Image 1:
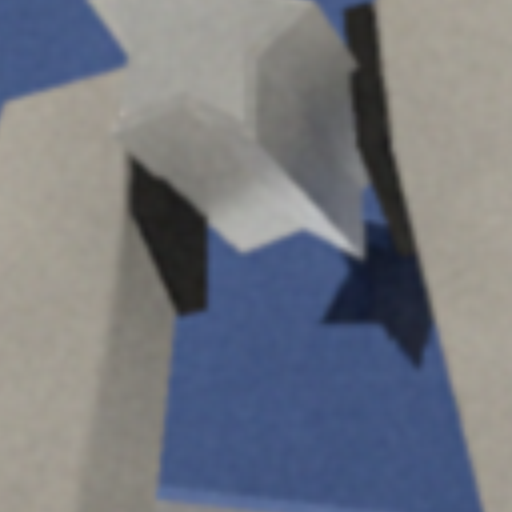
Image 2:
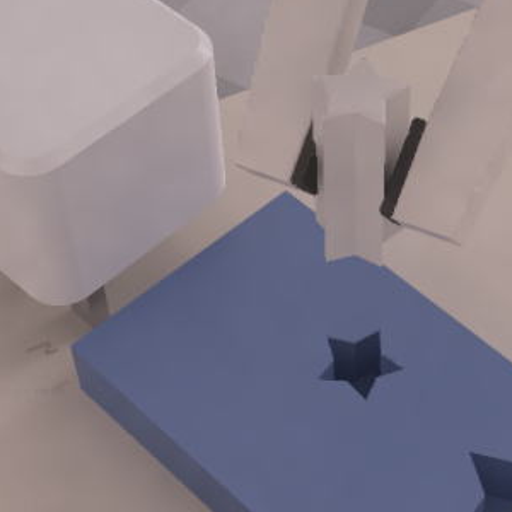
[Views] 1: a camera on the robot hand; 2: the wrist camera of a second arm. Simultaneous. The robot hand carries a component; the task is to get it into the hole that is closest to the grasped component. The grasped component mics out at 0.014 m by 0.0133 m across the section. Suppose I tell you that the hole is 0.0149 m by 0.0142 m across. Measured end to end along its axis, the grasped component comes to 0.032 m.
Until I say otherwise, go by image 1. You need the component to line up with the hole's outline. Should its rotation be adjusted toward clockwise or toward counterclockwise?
It should be adjusted toward clockwise.
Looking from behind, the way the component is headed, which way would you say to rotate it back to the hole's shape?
Clockwise.
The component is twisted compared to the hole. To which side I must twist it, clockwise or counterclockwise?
Clockwise
